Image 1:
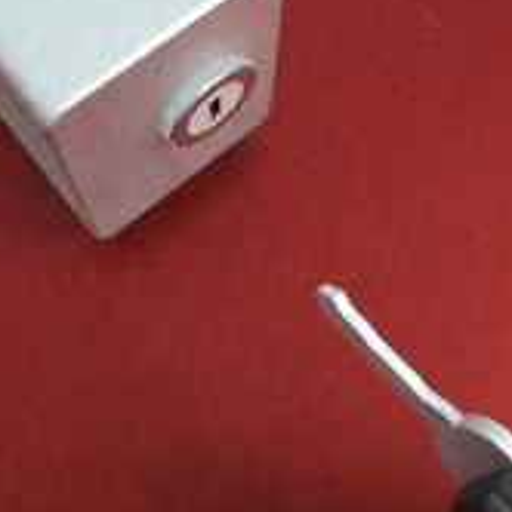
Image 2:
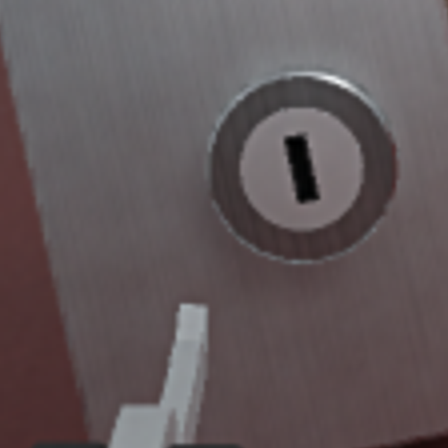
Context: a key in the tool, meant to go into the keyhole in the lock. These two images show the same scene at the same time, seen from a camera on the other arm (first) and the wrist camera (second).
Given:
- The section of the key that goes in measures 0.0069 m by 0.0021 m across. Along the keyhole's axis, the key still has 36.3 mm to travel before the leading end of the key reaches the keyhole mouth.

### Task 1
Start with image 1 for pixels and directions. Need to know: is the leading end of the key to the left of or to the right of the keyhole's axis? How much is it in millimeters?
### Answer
left, 7.9 mm
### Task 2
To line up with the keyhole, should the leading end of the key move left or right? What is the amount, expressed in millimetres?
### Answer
right, 7.9 mm
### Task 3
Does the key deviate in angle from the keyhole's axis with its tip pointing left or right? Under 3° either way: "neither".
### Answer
neither
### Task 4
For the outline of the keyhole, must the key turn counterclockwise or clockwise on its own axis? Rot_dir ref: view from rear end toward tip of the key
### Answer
counterclockwise
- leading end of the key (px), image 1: (320, 288)
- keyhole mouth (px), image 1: (215, 108)
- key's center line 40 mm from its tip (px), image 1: (486, 461)
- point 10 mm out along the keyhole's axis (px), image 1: (252, 147)
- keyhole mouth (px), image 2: (301, 168)
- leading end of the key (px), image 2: (195, 326)
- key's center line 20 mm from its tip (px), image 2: (172, 432)
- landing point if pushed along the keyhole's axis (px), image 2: (228, 190)
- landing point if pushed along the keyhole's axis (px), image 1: (180, 136)
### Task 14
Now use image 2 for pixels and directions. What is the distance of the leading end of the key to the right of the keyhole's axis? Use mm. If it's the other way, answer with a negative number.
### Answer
-7.2
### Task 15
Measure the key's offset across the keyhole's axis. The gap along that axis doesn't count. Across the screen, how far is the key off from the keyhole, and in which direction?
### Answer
7.2 mm to the left
